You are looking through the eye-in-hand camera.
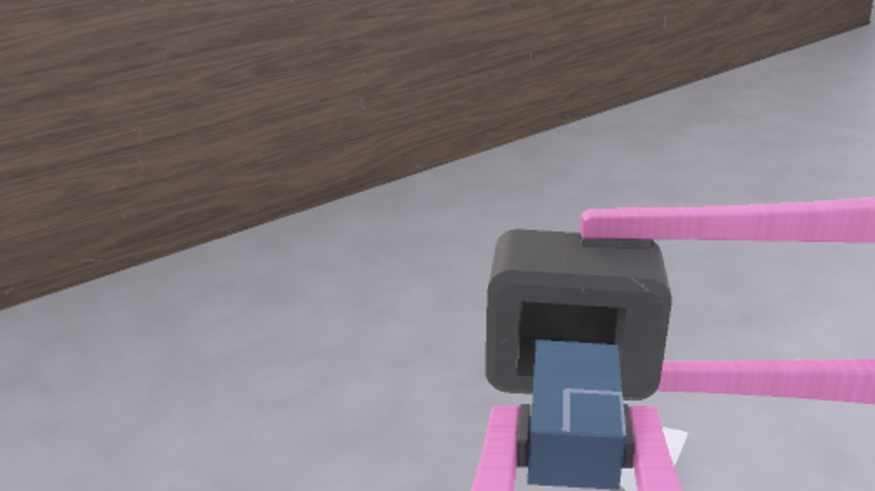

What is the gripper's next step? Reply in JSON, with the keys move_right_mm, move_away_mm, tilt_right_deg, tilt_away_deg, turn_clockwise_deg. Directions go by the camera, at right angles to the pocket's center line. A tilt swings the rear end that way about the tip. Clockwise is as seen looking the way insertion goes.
{"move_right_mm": -0.9, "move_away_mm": 1.6, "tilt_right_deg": 0, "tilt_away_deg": 0, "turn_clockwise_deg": 0}
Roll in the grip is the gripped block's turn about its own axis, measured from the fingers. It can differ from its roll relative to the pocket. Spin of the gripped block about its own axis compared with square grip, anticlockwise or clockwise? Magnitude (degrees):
Clockwise, 4°
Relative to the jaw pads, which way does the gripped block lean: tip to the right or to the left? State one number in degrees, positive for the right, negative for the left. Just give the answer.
0
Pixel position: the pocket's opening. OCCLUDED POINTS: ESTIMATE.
(570, 342)
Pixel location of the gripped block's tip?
(574, 367)
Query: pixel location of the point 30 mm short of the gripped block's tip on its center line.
(575, 453)
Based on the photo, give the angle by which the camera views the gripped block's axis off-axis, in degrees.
29°
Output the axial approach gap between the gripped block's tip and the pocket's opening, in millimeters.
13.3 mm
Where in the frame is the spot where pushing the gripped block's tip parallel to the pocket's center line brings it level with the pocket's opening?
(574, 335)
